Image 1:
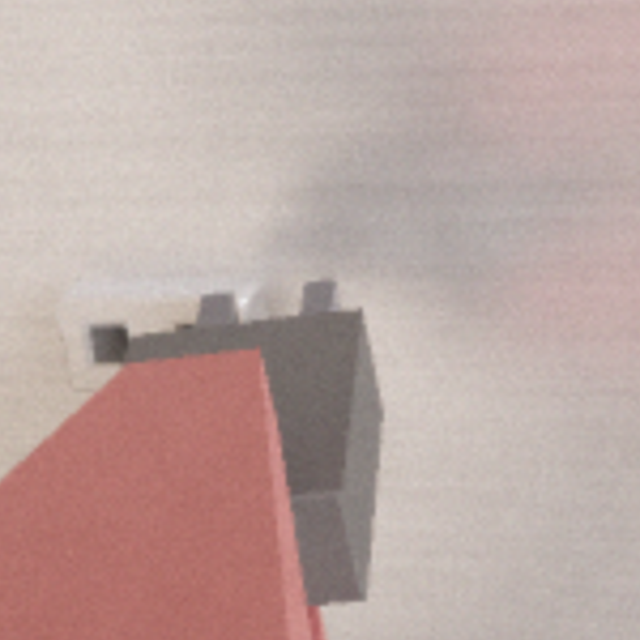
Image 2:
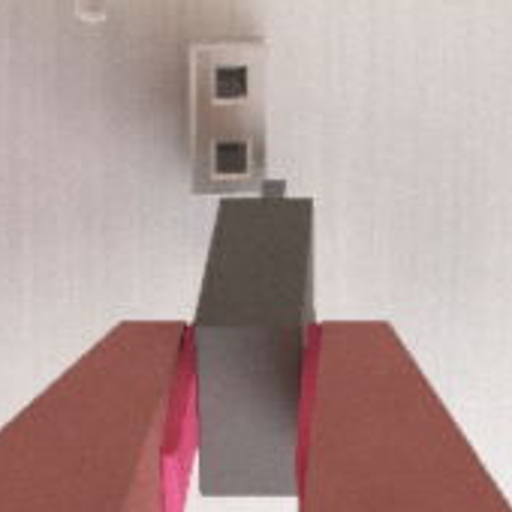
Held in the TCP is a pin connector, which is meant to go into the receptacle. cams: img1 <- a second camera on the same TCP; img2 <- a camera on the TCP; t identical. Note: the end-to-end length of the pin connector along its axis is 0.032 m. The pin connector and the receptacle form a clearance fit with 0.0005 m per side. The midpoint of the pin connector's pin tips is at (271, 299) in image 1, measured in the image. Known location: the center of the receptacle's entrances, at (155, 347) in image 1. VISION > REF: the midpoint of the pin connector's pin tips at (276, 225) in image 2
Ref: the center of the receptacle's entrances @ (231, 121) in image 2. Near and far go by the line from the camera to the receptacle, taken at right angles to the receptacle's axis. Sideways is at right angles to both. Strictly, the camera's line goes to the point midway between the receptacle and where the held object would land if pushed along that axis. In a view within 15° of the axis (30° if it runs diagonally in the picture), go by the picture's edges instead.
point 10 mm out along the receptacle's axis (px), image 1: (106, 397)
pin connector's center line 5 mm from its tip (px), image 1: (265, 334)
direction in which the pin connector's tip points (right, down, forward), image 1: [0.02, -0.53, 0.85]
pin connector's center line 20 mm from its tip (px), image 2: (261, 331)
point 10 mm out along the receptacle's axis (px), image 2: (241, 144)
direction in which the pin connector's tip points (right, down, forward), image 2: [0.00, -0.28, 0.96]
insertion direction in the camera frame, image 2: [-0.20, -0.08, 0.98]
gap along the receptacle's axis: 1.4 mm
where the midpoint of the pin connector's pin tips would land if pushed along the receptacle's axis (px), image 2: (274, 221)
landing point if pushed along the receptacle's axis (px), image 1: (277, 293)

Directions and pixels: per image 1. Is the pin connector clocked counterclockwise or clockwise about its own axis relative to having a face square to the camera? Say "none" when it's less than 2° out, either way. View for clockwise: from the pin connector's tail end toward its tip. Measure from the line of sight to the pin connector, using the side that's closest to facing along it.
counterclockwise

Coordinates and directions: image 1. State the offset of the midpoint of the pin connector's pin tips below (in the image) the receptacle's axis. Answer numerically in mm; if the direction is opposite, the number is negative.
-5.5

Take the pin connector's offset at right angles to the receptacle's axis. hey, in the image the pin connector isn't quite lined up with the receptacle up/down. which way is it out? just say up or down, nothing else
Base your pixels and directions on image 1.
up

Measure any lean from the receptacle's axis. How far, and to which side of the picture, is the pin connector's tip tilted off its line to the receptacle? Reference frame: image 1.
13° to the left

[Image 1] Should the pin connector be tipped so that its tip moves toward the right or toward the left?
Its tip should move toward the right.

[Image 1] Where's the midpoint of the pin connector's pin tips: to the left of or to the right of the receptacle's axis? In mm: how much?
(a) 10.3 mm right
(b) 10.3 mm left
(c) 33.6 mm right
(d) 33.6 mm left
a

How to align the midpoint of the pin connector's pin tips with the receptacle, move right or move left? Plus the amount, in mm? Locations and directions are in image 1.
10.3 mm left

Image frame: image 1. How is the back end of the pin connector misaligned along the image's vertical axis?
Tilted down

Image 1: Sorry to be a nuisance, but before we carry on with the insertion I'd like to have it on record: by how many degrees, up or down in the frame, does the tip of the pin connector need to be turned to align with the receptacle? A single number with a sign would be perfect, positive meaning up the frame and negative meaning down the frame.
-10°

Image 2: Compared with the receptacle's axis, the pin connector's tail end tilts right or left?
left

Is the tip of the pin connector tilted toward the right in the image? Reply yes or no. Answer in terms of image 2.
yes
